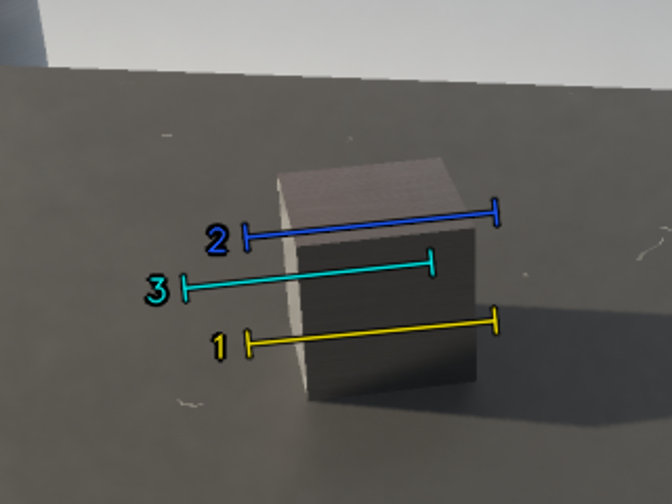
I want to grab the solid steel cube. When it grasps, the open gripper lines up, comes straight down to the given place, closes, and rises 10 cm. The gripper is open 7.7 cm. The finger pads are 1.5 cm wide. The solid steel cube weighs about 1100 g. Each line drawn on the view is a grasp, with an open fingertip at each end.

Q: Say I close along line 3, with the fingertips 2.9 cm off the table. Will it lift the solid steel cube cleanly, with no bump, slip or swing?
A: No.
